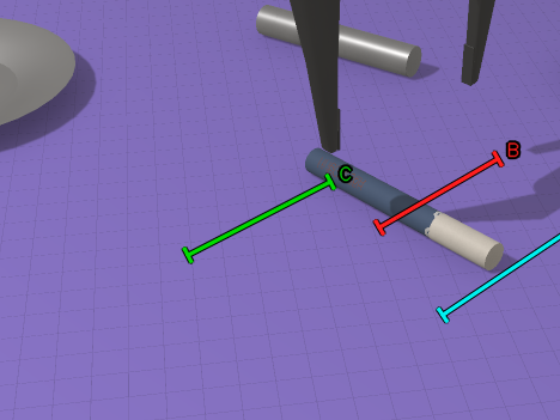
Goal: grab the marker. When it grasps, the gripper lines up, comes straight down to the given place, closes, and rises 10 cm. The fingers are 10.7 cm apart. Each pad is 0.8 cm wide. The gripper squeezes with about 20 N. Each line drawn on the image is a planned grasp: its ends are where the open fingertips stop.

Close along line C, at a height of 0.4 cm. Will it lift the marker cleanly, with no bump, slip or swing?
No
